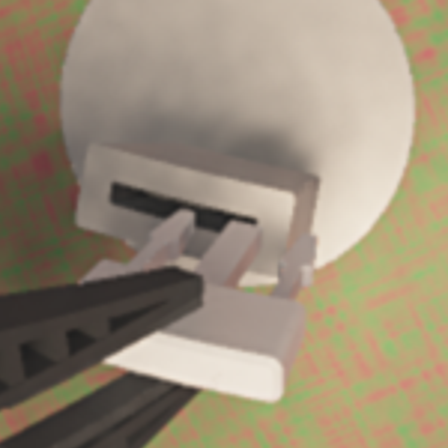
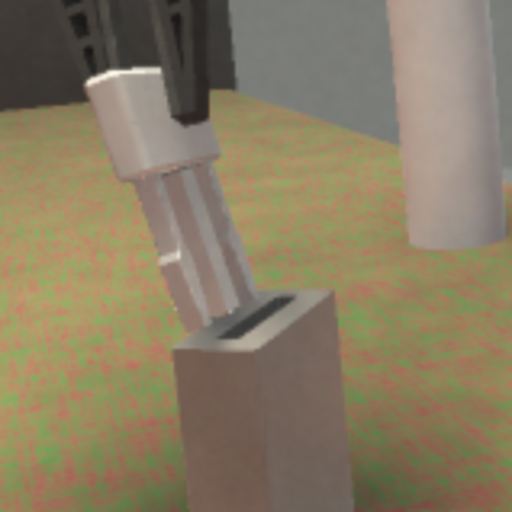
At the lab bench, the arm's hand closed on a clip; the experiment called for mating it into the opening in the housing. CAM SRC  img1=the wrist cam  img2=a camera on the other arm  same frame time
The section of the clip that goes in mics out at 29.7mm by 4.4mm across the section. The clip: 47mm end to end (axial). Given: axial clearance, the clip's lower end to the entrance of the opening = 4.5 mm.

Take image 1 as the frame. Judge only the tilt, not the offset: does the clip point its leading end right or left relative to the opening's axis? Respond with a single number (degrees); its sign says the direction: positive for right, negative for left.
6
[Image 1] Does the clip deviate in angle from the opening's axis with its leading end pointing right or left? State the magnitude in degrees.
right, 6°
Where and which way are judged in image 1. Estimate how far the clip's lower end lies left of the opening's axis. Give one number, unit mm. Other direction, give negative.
-13.7
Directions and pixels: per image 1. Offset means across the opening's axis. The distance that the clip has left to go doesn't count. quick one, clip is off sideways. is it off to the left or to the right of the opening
to the right
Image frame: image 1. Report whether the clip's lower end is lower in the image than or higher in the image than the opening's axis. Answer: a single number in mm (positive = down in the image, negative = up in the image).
2.6
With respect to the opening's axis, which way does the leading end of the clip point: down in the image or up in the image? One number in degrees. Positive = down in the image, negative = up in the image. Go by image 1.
-16
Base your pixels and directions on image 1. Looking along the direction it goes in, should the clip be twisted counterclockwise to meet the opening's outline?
No.
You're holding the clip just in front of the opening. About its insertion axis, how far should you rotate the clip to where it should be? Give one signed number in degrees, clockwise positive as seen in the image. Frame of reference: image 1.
+4°
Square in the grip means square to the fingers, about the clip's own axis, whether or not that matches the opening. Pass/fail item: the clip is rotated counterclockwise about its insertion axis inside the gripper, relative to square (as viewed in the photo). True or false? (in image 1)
False
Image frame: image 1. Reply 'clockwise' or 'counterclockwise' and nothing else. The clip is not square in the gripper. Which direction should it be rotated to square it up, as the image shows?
counterclockwise
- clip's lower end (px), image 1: (247, 233)
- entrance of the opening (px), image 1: (181, 211)
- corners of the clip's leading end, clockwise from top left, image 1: (179, 209), (318, 235), (316, 256), (179, 230)
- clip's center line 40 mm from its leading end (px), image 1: (175, 334)
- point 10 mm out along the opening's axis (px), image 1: (168, 216)
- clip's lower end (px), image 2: (224, 314)
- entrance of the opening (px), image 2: (258, 316)
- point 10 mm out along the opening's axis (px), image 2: (253, 267)
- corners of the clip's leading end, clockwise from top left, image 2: (184, 333), (240, 304), (260, 297), (206, 326)
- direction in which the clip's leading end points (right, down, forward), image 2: [0.32, 0.95, 0.01]
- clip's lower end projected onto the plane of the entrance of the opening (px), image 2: (226, 337)
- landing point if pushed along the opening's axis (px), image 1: (250, 230)
